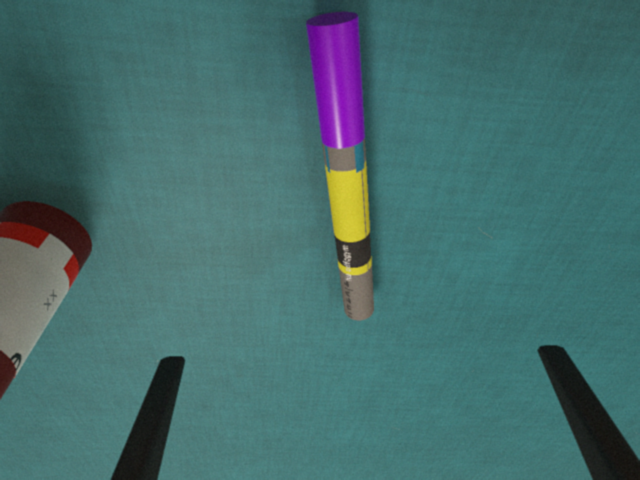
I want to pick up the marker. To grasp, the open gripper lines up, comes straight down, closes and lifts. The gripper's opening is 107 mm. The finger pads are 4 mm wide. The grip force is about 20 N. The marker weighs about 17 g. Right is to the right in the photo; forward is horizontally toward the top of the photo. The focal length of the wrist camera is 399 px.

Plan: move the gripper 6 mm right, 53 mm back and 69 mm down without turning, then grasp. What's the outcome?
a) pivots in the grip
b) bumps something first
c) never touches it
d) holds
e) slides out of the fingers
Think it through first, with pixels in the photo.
Open fingertips: (251, 298) and (456, 292)
Their height above the table: 7 mm
Way in: clear.
The fingers overlap it by 9 mm from their tips.
Width at the pads: 15 mm
Once gripped, the pads press on it head-on.
Weight: about 17 g
Center of mass: (349, 201), 60 mm horizontally from the middle of where it's gripped
The pads can hold that.
Answer: d

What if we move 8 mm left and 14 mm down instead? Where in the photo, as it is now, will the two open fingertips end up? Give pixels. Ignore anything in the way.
(171, 321) and (495, 311)

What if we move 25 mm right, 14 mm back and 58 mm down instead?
(281, 260) and (526, 252)

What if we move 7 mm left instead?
(162, 359) and (516, 348)
